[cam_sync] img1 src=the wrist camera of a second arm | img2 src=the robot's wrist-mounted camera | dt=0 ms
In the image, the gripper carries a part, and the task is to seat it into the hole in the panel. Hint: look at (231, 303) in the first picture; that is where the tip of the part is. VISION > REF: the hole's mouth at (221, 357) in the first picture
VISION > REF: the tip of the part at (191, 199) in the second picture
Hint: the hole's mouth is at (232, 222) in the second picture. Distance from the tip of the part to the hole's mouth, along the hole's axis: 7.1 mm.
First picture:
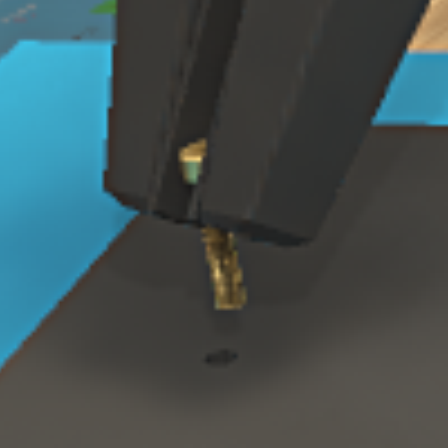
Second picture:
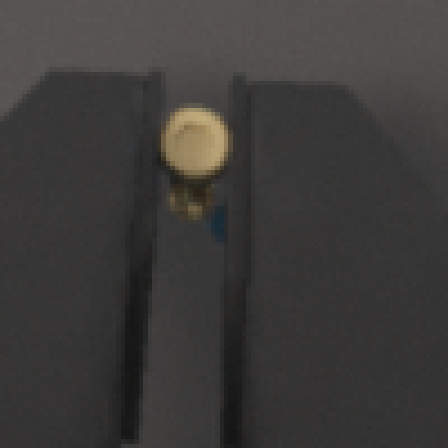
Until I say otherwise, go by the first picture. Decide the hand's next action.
Tilt the part's tail end 3.4 deg right, pivoting on its bottom. Move the part 1.7 mm left and 2.1 mm away from the camera. Then slide it straight in.
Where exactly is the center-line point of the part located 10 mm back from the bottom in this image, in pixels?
(214, 214)
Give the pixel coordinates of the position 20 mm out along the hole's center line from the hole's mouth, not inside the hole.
(199, 180)
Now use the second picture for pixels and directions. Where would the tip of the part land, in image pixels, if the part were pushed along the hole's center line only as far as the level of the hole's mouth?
(195, 216)
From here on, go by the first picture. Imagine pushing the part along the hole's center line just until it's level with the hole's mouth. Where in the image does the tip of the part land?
(238, 364)
